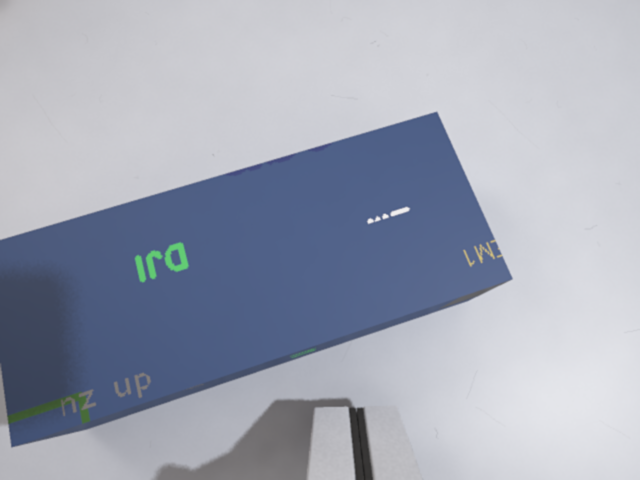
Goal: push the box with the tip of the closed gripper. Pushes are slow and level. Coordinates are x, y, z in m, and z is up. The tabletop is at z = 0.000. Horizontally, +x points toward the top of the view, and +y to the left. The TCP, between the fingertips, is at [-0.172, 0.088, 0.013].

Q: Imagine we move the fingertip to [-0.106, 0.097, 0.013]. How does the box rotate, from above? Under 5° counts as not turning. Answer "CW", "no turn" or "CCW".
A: CCW

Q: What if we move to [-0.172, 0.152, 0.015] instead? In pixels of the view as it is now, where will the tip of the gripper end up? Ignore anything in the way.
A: [112, 431]

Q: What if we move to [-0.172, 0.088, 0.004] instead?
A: [352, 426]

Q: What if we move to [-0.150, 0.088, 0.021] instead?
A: [356, 347]
